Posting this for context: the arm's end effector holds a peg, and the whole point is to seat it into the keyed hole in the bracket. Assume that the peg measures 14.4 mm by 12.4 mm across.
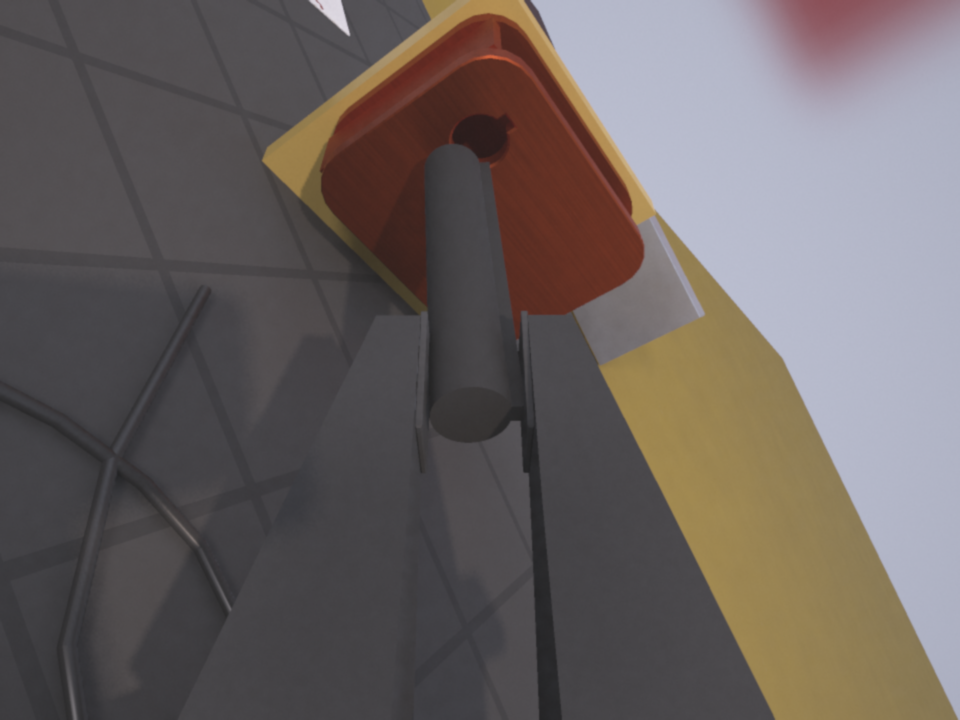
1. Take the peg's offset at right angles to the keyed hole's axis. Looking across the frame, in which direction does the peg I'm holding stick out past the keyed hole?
To the left.
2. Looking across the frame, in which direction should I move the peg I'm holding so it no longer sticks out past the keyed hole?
To the right.
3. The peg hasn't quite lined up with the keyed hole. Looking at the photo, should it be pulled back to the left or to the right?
It should be pulled back to the right.
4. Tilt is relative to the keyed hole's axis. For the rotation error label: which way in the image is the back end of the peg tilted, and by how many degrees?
Right, 3°
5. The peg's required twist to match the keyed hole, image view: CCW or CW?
CCW
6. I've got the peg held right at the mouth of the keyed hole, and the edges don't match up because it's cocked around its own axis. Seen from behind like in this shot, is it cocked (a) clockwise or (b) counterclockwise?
a
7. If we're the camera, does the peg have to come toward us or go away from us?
toward us
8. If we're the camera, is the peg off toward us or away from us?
away from us
